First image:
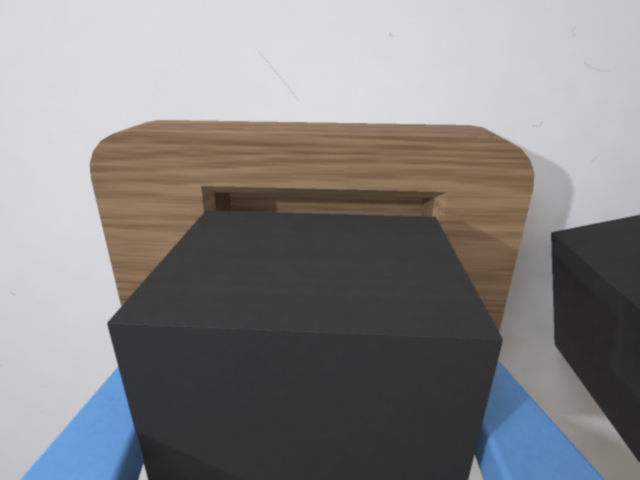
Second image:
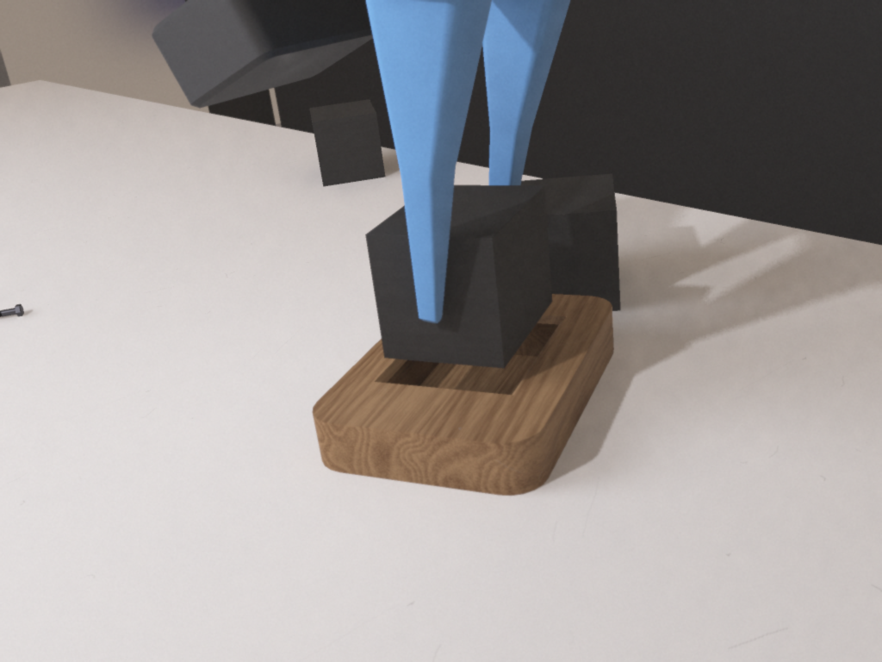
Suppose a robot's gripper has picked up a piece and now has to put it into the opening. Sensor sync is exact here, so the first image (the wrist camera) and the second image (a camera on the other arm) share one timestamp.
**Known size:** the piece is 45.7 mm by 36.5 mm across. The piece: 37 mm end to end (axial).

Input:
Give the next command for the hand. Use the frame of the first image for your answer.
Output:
It's lined up and straight, so push it straight in.
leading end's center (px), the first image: (318, 291)
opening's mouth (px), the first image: (321, 277)
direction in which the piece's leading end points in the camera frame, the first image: [0.06, -0.42, 0.91]
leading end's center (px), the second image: (471, 328)
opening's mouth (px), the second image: (474, 347)
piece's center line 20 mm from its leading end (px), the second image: (465, 266)
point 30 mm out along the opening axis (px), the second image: (464, 254)
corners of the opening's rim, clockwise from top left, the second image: (446, 311), (558, 318), (509, 391), (383, 379)
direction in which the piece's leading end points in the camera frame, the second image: [0.11, 0.90, 0.41]
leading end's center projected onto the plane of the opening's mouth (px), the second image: (474, 348)
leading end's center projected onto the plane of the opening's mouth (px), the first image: (320, 276)
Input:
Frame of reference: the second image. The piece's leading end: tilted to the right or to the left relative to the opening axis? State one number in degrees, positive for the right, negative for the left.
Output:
0
